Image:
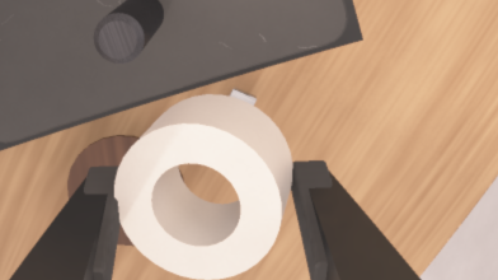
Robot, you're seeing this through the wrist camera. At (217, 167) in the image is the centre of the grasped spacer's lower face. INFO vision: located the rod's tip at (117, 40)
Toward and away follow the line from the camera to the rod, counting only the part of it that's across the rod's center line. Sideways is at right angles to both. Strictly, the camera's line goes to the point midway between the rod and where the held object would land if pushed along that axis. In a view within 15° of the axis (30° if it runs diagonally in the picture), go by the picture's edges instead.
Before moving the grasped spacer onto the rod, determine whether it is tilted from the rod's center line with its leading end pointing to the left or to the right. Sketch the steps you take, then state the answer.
Leading end at (217, 167)
10 mm back along its center line: (206, 186)
If it were straight, that would be at (214, 186)
The difference has a component of 7.4 px to the left
At about 4.93 px/mm, that's 7.4 / 4.93 = 1.5 mm
Its rear end leans asin(1.5 / 10) = 9° that way, so its leading end points to the right
=> Right
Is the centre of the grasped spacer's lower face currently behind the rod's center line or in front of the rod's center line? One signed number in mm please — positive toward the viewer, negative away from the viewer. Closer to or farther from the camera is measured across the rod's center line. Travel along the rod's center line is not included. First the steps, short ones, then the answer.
Leading end at (217, 167), rod at (117, 40)
Gap along the axis ≈ 10.8 mm
Pushed straight on, it lands at (219, 148)
Its miss has a component of 60.0 px away from the viewer
Scale that way ≈ 4.22 px/mm
Offset = 60.0 / 4.22 = 14.2 mm
=> -14.2
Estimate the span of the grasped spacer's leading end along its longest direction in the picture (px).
151
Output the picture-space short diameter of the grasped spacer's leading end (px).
136
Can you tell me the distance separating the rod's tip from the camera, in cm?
14.5 cm
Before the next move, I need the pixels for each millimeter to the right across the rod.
4.4
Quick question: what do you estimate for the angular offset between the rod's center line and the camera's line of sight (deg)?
17
